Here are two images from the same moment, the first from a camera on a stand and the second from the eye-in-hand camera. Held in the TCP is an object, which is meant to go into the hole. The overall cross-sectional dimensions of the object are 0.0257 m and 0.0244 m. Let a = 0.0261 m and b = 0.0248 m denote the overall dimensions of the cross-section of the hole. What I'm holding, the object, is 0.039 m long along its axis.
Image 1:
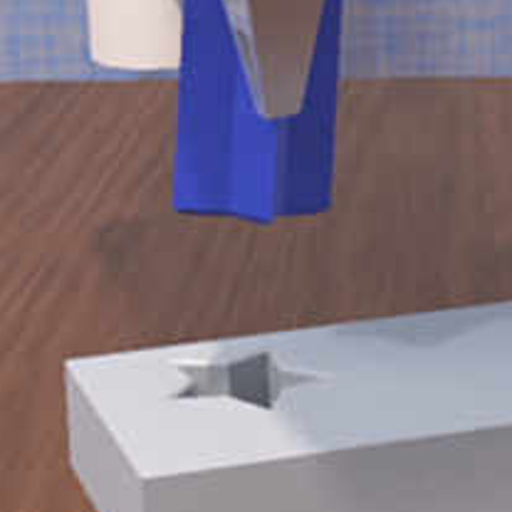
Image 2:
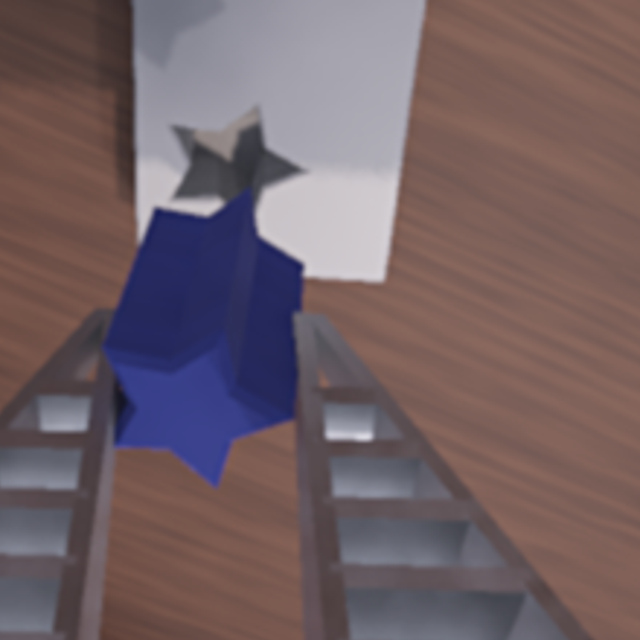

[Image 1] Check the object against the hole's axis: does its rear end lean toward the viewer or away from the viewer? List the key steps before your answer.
Tip at (243, 210)
10 mm back along its center line: (246, 147)
If it were straight, that would be at (240, 148)
The difference has a component of 1.4 px away from the viewer
At about 1.59 px/mm, that's 1.4 / 1.59 = 0.9 mm
Its rear end leans asin(0.9 / 10) = 5° that way, so its tip points toward the viewer
So: Away

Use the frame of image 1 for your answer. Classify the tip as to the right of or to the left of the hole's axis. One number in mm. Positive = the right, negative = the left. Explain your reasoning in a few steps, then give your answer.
Tip at (243, 210), hole at (241, 377)
Gap along the axis ≈ 27.2 mm
Pushed straight in, it lands at (250, 375)
Its miss has a component of 8.2 px to the right
Scale that way ≈ 6.32 px/mm
Offset = 8.2 / 6.32 = 1.3 mm
So: 1.3

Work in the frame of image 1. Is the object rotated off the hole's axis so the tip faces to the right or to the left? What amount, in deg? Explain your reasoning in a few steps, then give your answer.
Tip at (243, 210)
10 mm back along its center line: (246, 147)
If it were straight, that would be at (240, 148)
The difference has a component of 6.0 px to the right
At about 6.44 px/mm, that's 6.0 / 6.44 = 0.9 mm
Its rear end leans asin(0.9 / 10) = 5° that way, so its tip points to the left
So: 5° left
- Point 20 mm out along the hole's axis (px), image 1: (236, 255)
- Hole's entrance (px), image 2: (230, 167)
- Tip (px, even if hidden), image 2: (221, 251)
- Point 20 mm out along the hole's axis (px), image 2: (224, 231)
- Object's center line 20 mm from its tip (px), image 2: (205, 323)
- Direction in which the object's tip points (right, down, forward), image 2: [0.13, -0.42, 0.90]
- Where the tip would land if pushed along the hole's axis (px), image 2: (230, 161)
